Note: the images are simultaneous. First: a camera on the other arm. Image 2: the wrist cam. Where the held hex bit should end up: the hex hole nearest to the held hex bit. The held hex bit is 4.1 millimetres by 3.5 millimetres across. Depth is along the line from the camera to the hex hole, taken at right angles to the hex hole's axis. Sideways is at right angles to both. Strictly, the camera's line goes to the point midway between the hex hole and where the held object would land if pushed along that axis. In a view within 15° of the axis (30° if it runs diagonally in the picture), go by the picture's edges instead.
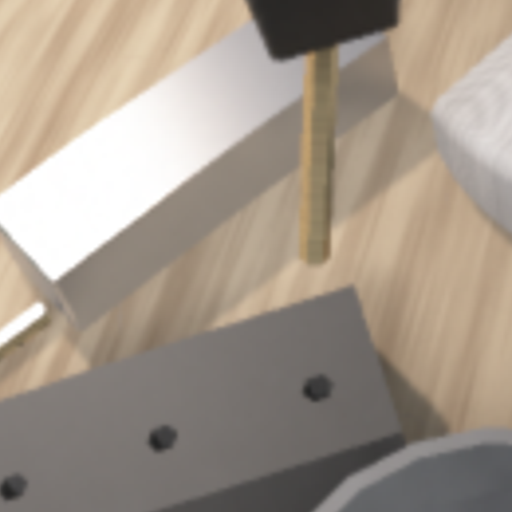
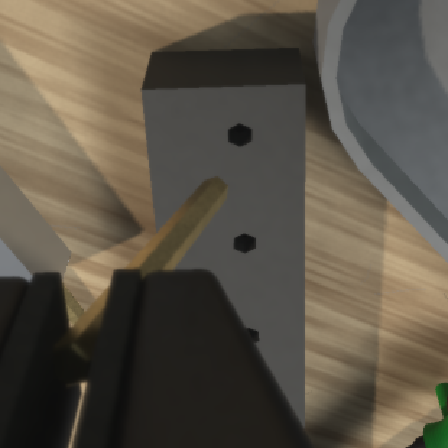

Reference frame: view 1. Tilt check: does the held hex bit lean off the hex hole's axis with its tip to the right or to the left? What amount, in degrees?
Left, 16 deg

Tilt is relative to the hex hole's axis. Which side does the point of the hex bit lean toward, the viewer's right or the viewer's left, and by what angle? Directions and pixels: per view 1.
The viewer's left, 16°

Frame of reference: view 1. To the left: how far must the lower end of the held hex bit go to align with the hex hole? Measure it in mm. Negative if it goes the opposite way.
+5.3

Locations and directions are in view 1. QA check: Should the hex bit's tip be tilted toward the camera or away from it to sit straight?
The tip should be tilted 13° away from the camera.

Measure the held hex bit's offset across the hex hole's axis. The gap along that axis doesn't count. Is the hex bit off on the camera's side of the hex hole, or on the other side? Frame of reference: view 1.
the other side

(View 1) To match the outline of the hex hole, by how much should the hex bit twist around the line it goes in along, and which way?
Anticlockwise, 9°.

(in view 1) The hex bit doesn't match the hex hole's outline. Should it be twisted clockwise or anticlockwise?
anticlockwise
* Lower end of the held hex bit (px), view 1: (314, 259)
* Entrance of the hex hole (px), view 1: (317, 388)
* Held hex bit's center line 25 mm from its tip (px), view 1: (320, 87)
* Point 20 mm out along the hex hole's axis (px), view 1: (286, 303)
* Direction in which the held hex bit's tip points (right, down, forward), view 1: [-0.12, 0.77, 0.62]
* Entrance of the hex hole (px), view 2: (240, 135)
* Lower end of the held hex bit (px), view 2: (215, 189)
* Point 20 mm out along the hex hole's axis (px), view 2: (239, 205)
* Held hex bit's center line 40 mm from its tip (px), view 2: (89, 341)
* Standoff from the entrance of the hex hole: 23.1 mm
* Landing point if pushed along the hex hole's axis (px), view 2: (220, 109)
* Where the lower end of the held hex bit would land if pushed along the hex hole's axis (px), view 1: (347, 360)
